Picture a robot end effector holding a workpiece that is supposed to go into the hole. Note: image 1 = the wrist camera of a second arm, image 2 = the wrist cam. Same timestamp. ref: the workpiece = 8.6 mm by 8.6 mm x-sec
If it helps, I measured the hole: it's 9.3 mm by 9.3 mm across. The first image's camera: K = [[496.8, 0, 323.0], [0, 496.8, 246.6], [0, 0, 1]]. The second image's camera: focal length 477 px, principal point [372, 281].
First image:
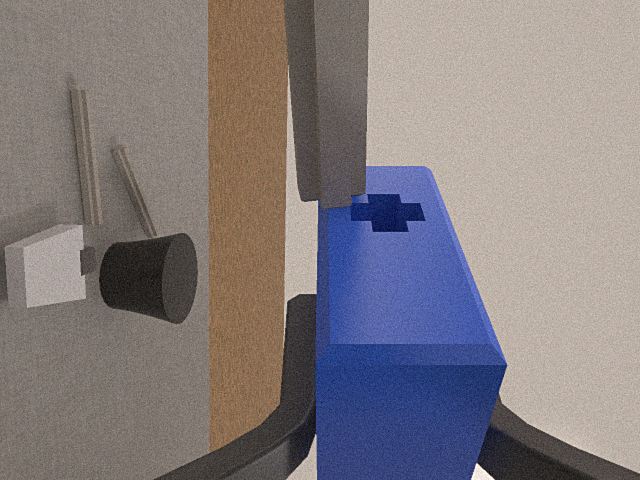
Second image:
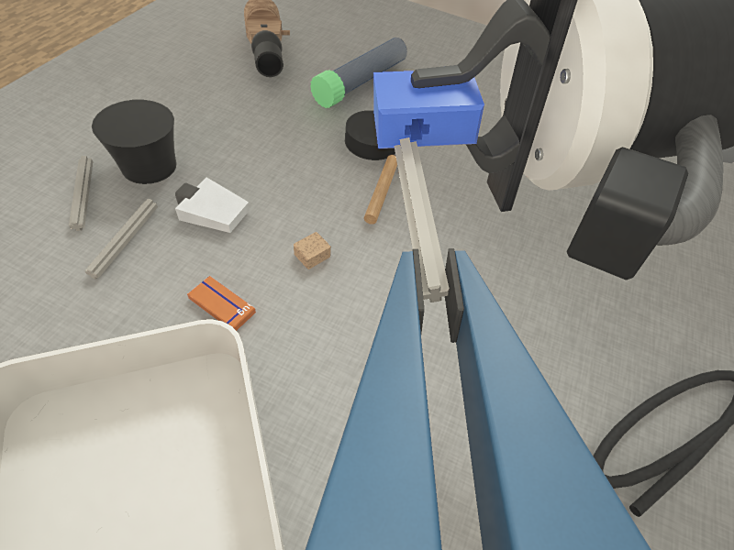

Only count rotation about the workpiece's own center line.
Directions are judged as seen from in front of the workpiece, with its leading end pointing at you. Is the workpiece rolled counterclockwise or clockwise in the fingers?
Clockwise
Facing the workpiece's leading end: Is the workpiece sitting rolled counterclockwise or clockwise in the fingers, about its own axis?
Clockwise
